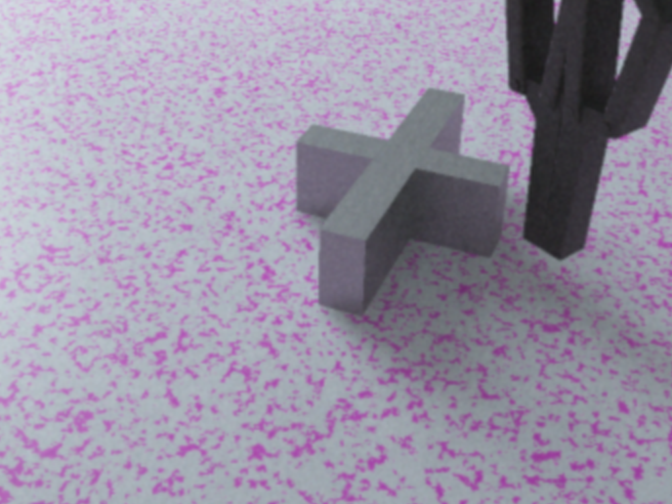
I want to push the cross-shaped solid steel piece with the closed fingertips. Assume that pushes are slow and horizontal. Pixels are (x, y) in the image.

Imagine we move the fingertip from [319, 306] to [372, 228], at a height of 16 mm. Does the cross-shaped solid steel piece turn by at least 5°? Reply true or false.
false
